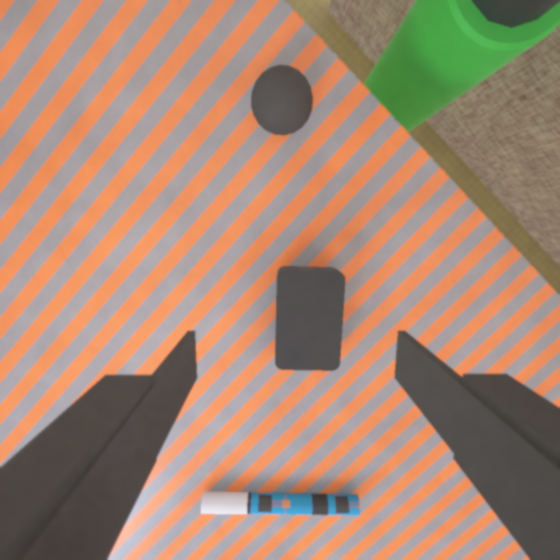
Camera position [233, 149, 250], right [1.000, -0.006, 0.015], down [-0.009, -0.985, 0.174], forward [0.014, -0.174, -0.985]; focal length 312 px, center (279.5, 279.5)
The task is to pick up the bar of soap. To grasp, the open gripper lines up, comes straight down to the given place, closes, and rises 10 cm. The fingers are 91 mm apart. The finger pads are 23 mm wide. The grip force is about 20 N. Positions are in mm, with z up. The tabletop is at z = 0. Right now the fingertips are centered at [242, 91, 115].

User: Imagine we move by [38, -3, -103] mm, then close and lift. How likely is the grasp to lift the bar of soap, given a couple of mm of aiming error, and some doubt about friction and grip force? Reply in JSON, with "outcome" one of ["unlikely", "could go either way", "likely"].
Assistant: {"outcome": "could go either way"}

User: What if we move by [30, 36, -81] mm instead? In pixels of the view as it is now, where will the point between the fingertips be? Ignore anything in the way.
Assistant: [332, 256]

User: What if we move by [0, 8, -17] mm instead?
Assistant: [294, 326]

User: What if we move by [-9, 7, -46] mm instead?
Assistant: [277, 310]

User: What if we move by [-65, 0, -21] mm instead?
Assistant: [168, 339]

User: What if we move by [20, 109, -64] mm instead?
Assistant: [322, 137]

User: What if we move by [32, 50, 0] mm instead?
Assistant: [372, 244]

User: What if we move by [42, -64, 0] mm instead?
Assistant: [380, 475]

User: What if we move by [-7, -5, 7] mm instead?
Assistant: [282, 372]
